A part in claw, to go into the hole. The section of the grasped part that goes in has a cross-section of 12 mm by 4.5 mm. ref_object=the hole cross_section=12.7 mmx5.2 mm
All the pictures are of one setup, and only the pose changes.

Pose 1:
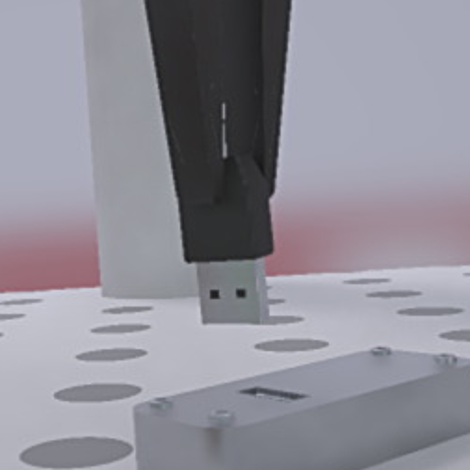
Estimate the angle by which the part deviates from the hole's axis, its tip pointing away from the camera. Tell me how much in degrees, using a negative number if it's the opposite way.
1

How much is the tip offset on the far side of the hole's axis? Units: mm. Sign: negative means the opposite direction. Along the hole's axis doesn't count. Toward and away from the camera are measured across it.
5.6

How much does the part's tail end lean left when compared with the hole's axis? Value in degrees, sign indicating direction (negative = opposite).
2

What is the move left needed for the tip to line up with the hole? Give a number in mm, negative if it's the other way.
-5.7

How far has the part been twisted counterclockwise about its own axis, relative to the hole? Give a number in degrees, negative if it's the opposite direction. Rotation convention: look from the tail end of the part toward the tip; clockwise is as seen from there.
22

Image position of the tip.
(235, 322)

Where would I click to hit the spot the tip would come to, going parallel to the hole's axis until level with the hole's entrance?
(240, 388)

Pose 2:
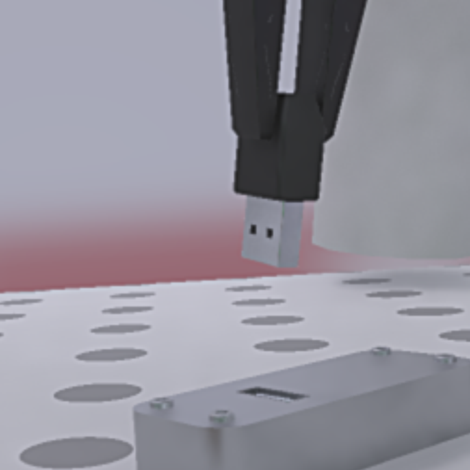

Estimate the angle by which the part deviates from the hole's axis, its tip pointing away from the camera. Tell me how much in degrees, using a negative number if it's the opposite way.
3

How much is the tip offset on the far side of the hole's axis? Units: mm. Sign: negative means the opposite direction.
5.3

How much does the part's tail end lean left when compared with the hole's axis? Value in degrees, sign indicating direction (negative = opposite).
-8

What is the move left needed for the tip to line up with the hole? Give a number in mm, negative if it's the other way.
0.9

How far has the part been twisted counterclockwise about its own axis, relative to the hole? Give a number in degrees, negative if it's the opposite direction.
-12

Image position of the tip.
(268, 262)

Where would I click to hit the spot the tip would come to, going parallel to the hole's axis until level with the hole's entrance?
(276, 387)

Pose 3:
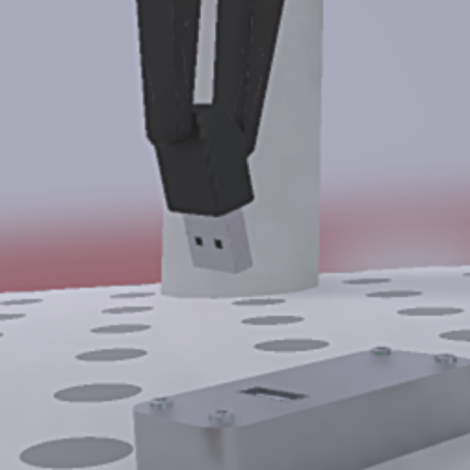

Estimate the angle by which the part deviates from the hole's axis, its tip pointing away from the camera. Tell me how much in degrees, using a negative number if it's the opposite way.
15

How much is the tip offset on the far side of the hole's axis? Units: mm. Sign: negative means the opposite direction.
7.8

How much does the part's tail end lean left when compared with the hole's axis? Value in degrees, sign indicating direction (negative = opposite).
7

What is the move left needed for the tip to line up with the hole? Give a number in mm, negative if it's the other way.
-7.5

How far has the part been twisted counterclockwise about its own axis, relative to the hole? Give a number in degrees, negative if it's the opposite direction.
-1

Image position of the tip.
(222, 266)

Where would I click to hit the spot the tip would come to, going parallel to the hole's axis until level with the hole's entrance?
(230, 386)

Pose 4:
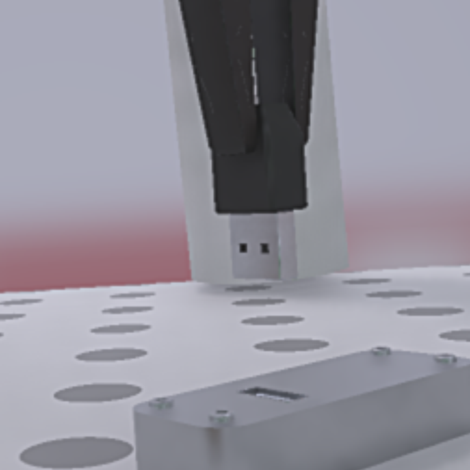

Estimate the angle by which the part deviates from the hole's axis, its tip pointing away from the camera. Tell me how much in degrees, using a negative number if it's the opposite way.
0

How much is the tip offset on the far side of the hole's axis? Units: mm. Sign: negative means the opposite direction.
0.0

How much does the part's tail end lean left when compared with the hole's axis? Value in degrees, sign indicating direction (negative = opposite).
0

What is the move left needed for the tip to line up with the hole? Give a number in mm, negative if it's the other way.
0.0

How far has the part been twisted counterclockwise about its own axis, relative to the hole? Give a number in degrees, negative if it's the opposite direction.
0

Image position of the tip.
(264, 278)

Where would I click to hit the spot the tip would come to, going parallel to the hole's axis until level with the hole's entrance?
(272, 394)

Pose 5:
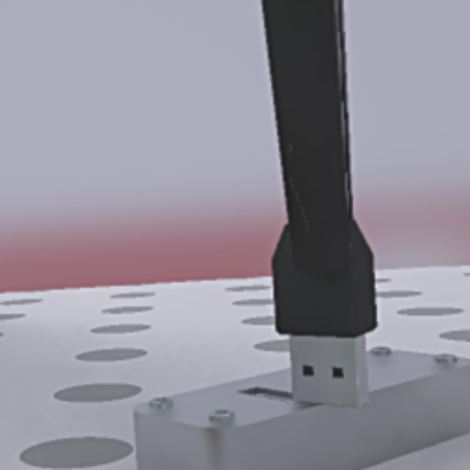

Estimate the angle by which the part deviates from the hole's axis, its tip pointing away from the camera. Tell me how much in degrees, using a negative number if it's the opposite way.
0

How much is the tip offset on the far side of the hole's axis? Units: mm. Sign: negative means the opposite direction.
-8.1

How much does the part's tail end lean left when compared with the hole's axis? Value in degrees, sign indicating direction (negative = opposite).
0

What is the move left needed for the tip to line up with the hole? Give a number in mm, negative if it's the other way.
9.9

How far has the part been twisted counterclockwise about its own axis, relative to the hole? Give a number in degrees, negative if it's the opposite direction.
16

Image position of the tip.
(330, 402)

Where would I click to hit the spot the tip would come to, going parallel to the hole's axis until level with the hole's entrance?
(330, 403)

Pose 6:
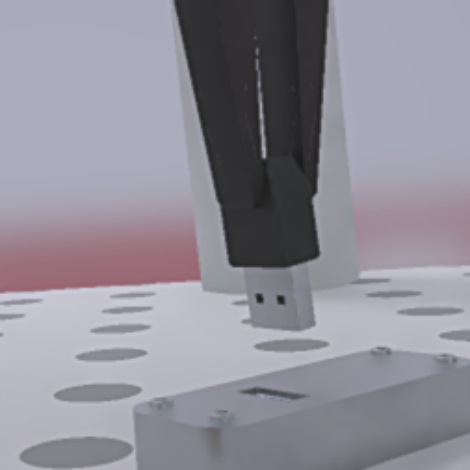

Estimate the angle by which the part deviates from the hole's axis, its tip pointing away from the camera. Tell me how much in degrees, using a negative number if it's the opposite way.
4

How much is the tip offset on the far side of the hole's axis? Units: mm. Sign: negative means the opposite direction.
2.8

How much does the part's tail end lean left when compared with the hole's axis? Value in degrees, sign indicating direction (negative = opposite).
5

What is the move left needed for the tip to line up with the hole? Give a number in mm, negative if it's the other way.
2.7

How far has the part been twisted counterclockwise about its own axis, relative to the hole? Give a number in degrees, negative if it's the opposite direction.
-1

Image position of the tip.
(283, 326)

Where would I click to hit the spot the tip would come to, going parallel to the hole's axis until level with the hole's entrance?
(287, 390)

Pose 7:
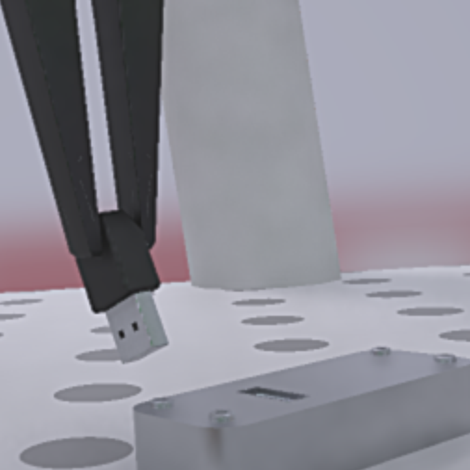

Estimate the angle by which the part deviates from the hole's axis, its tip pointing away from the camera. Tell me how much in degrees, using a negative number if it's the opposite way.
-16

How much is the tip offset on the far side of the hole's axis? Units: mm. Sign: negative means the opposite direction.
24.1

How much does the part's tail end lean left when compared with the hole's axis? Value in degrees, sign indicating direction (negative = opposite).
16

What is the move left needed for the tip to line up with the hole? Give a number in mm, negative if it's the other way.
-23.8

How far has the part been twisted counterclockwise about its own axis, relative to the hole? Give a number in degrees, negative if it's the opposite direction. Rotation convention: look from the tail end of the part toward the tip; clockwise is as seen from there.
0

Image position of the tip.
(145, 354)

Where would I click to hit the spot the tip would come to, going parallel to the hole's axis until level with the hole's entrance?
(146, 374)

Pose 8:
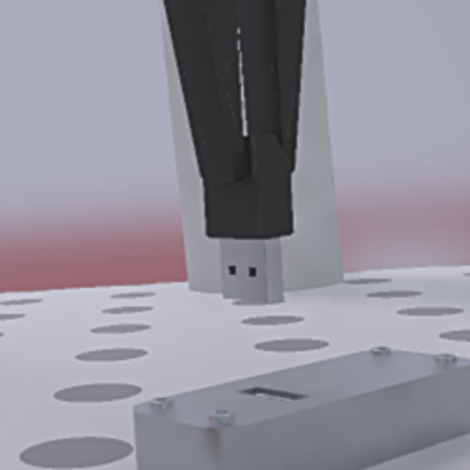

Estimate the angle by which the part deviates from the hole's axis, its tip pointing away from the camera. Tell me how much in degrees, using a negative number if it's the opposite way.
2

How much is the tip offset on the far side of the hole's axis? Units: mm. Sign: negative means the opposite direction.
9.0

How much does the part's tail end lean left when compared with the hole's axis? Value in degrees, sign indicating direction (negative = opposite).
-1

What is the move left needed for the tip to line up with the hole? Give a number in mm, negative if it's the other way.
-2.4

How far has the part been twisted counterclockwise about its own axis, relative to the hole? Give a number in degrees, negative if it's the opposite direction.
0

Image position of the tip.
(252, 299)

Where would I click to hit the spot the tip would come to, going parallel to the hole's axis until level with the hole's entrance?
(258, 384)
